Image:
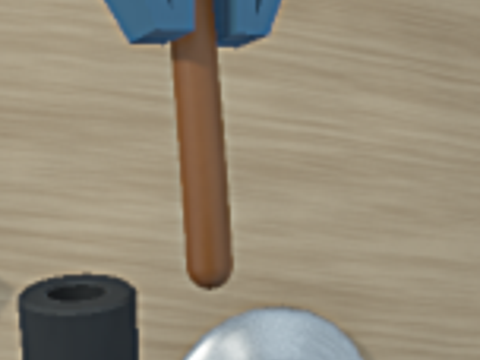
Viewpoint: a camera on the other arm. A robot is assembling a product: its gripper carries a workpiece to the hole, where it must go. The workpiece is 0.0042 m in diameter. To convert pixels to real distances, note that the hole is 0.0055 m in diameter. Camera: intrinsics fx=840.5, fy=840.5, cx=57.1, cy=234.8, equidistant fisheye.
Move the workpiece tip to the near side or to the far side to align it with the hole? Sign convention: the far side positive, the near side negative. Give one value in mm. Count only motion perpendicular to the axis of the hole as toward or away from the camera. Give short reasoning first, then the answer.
Tip at [211, 289], hole at [76, 290]
Gap along the axis ≈ 0.7 mm
Pushed straight in, it lands at [211, 297]
Its miss has a component of 12.4 px to the near side
Scale that way ≈ 3.52 px/mm
Offset = 12.4 / 3.52 = 3.5 mm
Answer: +3.5
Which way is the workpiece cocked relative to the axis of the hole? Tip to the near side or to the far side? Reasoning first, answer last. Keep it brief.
If it were straight, the workpiece would be seen about 72° from end-on
It's seen about 86° from end-on
Its tail end leans 86 - 72 = 14° to the far side, so its tip points to the near side
Answer: near side
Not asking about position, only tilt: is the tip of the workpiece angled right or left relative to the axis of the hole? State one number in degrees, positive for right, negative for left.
+1
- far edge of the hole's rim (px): [78, 281]
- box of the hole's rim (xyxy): [47, 281, 105, 300]
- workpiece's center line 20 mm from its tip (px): [195, 65]
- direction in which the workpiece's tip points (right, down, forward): [0.06, 1.00, 0.00]
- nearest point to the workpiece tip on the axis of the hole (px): [76, 283]
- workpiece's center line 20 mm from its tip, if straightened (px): [203, 60]
